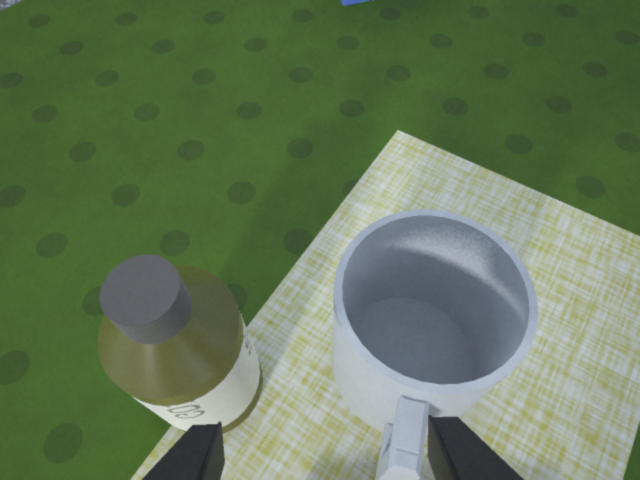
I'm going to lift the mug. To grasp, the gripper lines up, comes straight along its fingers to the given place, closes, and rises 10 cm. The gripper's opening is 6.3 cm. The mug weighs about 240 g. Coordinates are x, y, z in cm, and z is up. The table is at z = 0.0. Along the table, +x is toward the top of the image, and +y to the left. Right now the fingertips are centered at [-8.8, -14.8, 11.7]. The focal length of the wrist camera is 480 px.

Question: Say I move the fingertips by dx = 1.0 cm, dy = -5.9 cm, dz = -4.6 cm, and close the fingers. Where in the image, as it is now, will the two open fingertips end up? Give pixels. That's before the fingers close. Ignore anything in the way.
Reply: [395, 434] and [553, 429]

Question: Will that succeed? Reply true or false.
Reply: false
